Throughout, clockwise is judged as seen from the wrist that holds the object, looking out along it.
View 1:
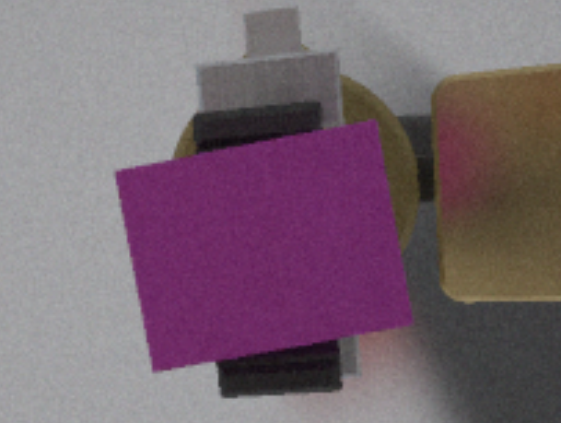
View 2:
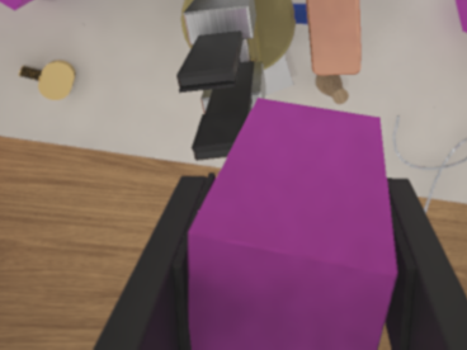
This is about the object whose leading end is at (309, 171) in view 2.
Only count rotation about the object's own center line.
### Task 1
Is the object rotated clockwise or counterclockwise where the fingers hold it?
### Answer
clockwise

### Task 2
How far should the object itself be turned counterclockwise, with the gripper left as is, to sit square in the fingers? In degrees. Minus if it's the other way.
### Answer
5.3
